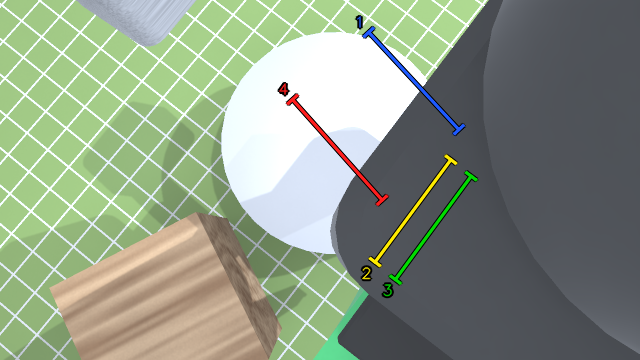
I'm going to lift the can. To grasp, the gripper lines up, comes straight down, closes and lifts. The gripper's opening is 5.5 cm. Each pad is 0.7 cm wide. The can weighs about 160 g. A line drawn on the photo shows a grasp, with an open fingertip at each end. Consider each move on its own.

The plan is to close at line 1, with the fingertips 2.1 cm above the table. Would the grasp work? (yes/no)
no

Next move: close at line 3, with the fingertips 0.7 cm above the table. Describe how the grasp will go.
The fingers miss it, and close on air.
